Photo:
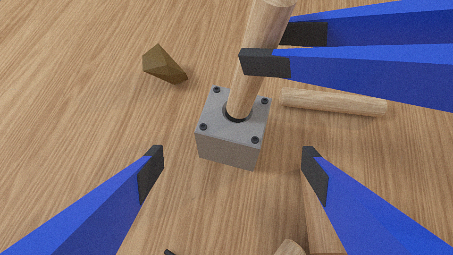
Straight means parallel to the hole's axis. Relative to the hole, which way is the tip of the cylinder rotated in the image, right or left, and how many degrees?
Left, 7 degrees
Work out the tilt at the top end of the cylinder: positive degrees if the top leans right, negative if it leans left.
+7°
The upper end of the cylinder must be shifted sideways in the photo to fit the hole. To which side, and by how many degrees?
Left, 7°
